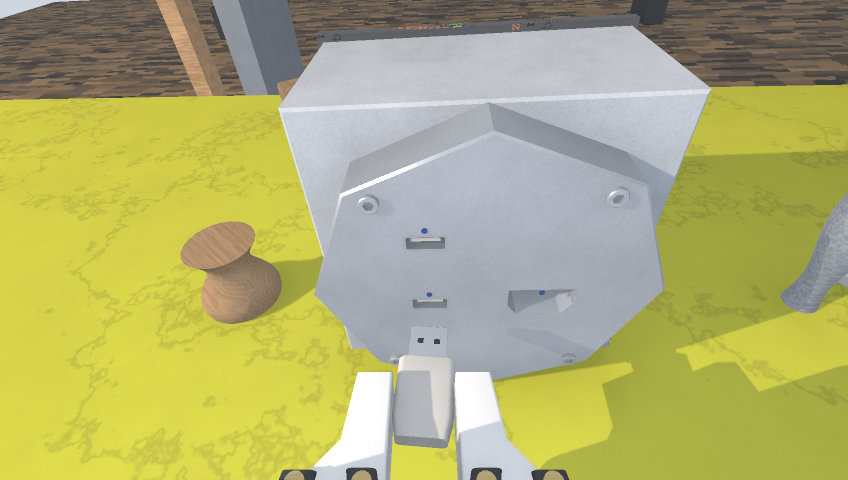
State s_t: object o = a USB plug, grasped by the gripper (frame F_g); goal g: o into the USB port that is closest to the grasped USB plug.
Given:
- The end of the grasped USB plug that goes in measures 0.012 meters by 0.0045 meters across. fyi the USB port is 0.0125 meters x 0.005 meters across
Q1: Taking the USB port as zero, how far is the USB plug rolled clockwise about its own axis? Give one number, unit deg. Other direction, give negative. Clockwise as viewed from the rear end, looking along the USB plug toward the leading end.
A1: 3.4

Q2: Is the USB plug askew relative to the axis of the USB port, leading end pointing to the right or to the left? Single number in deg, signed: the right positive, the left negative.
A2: 2.8

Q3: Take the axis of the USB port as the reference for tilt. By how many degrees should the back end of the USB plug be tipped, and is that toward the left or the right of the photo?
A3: 2.8°, toward the right.

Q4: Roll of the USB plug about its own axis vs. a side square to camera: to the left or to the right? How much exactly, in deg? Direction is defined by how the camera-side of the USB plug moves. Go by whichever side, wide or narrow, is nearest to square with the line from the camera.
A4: 2.3 degrees left

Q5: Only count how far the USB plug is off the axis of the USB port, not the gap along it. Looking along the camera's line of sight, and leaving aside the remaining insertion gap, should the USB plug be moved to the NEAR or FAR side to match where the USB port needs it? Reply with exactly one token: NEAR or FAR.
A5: FAR
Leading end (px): [430, 330]
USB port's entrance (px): [430, 303]
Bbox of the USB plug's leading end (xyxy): [411, 325, 448, 335]
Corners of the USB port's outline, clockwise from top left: [412, 299], [446, 299], [447, 307], [413, 308]
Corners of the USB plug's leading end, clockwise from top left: [411, 325], [448, 327], [447, 335], [412, 333]
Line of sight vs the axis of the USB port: 50.2 degrees
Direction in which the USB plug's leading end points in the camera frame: [0.08, -0.67, 0.73]
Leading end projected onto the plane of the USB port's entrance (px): [430, 297]
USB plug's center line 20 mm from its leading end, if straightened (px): [428, 385]
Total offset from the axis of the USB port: 3.6 mm
